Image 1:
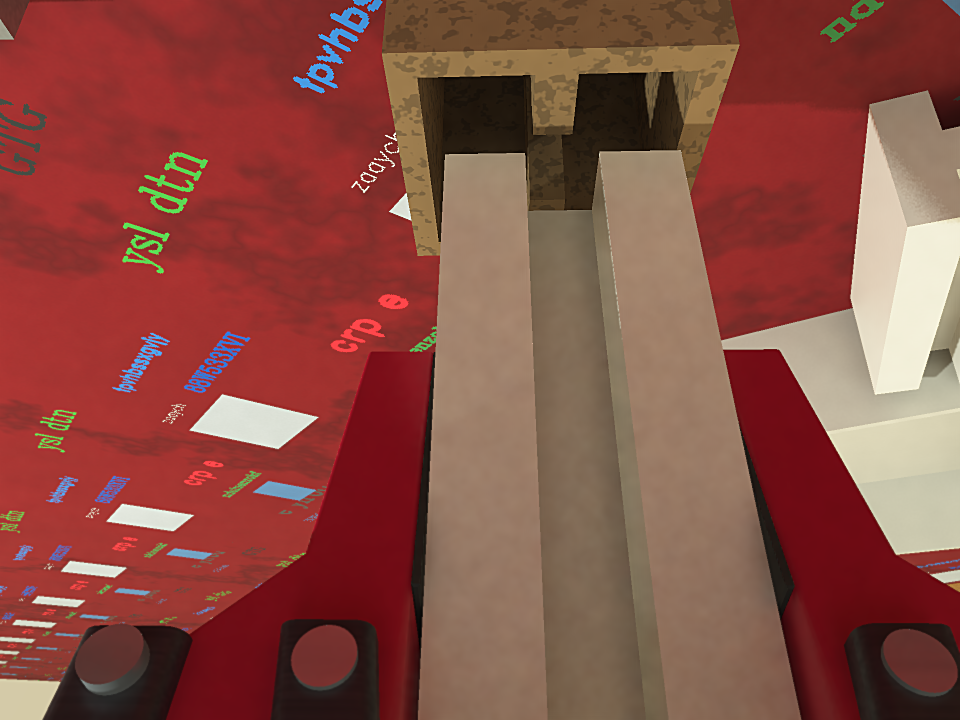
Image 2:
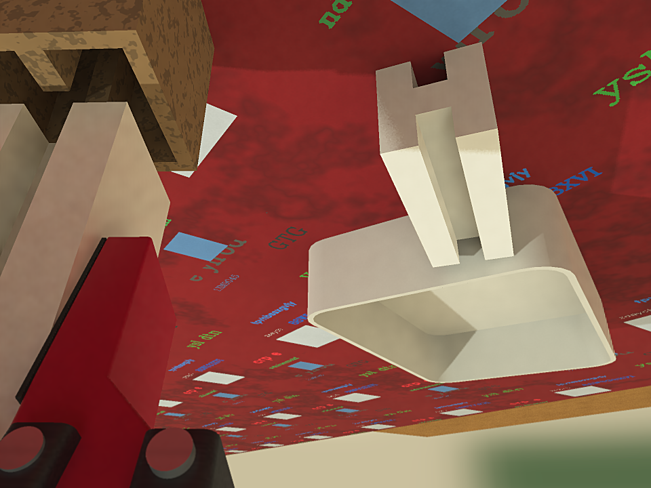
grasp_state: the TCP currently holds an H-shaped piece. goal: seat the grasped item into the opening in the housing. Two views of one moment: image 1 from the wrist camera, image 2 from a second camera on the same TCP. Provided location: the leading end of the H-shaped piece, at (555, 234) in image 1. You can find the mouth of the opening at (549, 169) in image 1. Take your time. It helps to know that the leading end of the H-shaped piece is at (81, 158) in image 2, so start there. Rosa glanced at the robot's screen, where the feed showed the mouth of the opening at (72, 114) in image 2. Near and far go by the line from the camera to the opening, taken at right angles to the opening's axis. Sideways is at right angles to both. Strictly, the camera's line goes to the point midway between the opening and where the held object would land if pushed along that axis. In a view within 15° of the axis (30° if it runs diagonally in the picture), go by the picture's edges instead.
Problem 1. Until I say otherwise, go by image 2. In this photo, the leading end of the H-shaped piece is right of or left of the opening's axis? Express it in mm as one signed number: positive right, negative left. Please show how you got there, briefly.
Tip at (81, 158), opening at (72, 114)
Gap along the axis ≈ 6.8 mm
Pushed straight in, it lands at (88, 131)
Its miss has a component of 19.9 px right
Scale that way ≈ 5.52 px/mm
Offset = 19.9 / 5.52 = 3.6 mm
So: 3.6
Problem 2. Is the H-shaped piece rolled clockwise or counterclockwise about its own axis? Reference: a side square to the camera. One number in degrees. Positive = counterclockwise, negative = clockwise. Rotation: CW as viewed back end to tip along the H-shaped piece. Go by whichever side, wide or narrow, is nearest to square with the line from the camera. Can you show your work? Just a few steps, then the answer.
Across its tip, its midline runs from (12, 159) to (151, 157)
Square to the camera, that would run from (2, 129) to (150, 184)
So it's rolled about 34° counterclockwise
So: 34
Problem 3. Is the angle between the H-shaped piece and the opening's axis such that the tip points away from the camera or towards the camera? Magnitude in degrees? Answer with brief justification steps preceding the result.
Tip at (81, 158)
30 mm back along its center line: (32, 289)
If it were straight, that would be at (43, 298)
The difference has a component of 6.1 px towards the camera
At about 1.89 px/mm, that's 6.1 / 1.89 = 3.2 mm
Its back end leans asin(3.2 / 30) = 6° that way, so its tip points away from the camera
So: away, 6°
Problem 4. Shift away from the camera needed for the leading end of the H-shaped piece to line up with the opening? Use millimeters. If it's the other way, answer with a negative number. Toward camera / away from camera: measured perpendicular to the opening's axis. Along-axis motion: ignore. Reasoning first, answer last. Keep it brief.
Image 2: tip at (81, 158), opening at (72, 114)
Image 1: tip at (555, 234), opening at (549, 169)
Let g be the gap along the axis, d the offset away from image 2's camera, and s the offset to the right in image 2
s ≈ 3.6 mm
In image 2 it looks 7.9 mm out along the axis: 0.81 g + 0.59 d - 0.01 s = 7.9
In image 1 it looks 0.4 mm across the axis (right is positive): -0.61 d + 0.79 s = 0.4
Solving: g = 6.9 mm, d = 4.0 mm
So: -4.0
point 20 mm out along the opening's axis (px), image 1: (555, 296)
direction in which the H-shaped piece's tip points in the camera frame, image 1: [0.01, -0.82, 0.57]
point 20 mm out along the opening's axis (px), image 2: (47, 200)
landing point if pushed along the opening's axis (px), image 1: (553, 194)
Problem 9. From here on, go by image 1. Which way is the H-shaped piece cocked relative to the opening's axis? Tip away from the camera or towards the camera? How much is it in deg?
away, 7°
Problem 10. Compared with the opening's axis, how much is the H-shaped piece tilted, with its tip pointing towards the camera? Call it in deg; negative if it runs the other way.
-7
